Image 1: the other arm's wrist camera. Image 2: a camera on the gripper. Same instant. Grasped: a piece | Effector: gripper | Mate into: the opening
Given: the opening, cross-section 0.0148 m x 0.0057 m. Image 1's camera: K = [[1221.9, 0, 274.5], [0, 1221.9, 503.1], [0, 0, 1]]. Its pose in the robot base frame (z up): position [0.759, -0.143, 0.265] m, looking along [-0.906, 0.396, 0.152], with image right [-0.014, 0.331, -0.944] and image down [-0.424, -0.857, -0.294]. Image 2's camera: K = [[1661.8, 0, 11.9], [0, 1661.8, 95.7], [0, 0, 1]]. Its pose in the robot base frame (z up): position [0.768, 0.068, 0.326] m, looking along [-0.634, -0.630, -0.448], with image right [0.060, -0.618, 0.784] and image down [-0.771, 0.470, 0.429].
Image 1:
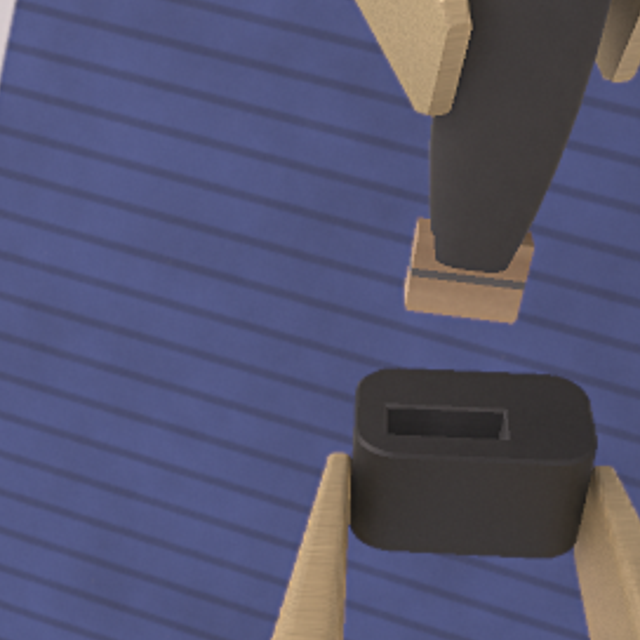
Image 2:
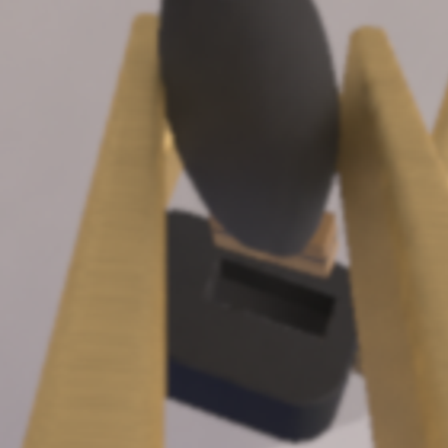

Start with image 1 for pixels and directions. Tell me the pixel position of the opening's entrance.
(446, 421)
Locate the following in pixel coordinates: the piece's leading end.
(458, 309)
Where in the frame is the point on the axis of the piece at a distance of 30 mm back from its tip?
(516, 49)
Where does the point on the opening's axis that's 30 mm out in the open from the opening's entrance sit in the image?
(470, 202)
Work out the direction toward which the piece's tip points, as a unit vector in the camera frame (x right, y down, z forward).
[-0.11, 0.79, 0.61]
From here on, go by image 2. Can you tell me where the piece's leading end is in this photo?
(277, 246)
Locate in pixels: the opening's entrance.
(271, 296)
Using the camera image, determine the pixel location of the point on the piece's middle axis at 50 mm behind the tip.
(238, 33)
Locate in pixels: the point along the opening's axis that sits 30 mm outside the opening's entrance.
(285, 191)
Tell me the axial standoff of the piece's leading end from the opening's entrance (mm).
16.2 mm
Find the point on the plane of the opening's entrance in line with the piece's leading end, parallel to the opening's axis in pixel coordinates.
(269, 299)
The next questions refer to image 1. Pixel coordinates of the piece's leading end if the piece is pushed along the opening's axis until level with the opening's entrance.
(446, 419)
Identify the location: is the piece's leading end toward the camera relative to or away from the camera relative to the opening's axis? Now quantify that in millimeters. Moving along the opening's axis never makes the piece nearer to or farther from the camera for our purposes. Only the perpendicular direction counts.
away, 0.4 mm
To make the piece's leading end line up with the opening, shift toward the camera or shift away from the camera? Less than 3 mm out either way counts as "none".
none
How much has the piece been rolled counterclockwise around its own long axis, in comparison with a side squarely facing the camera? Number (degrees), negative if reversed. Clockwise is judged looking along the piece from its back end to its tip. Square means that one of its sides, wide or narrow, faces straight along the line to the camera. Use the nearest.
+9.1
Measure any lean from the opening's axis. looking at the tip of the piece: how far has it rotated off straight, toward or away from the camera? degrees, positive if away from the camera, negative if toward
-4.3°
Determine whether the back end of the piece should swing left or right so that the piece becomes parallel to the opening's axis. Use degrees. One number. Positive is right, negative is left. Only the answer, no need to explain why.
-5.5
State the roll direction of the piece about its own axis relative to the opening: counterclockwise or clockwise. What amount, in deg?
counterclockwise, 0.6 degrees
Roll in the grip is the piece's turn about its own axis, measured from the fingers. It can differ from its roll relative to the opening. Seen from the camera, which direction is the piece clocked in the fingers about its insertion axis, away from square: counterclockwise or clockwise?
clockwise
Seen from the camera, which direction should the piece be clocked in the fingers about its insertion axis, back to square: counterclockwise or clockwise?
counterclockwise
